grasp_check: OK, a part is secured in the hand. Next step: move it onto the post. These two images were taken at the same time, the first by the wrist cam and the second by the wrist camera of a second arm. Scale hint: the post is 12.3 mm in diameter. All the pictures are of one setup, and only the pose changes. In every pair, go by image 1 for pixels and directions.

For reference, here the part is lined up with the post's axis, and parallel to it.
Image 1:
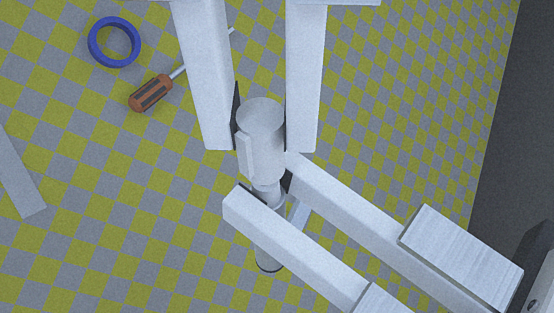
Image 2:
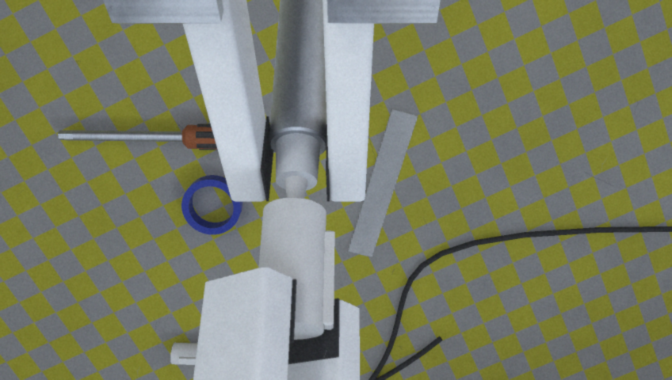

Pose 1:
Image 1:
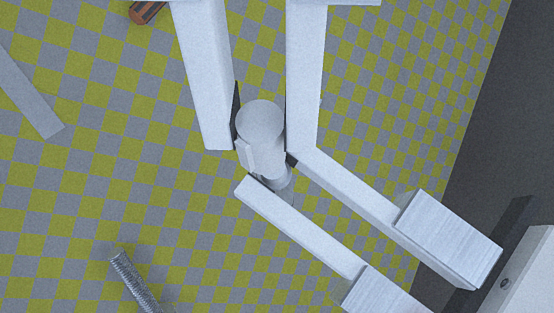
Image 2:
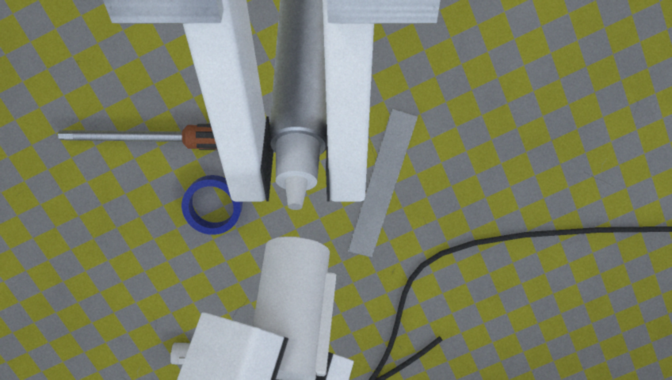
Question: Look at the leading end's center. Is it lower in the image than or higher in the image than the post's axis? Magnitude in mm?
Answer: 0 mm
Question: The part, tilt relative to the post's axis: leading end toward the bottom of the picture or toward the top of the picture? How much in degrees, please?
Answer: 6 degrees down
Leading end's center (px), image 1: (264, 155)
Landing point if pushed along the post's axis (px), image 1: (266, 162)
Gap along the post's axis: 11 mm
